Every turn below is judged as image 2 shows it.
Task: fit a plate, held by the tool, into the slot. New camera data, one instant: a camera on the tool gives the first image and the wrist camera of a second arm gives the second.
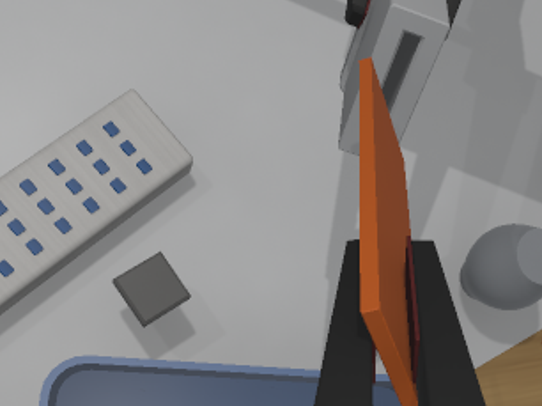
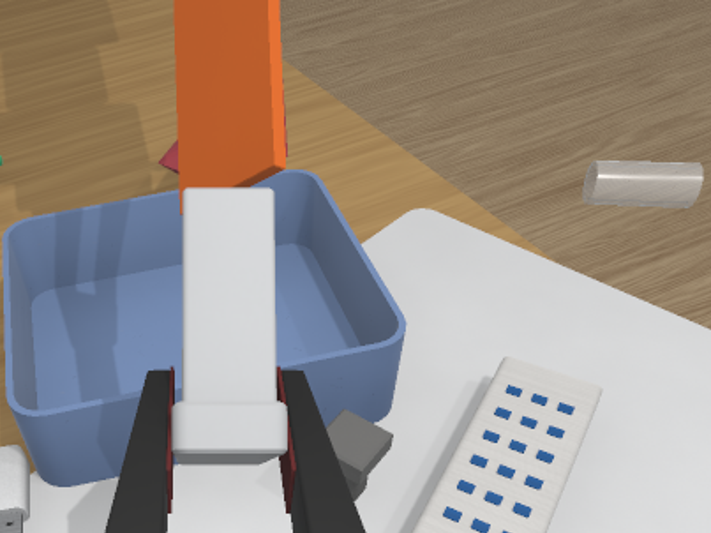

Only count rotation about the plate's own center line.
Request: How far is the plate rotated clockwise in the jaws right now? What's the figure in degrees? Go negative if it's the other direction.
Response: 18.0
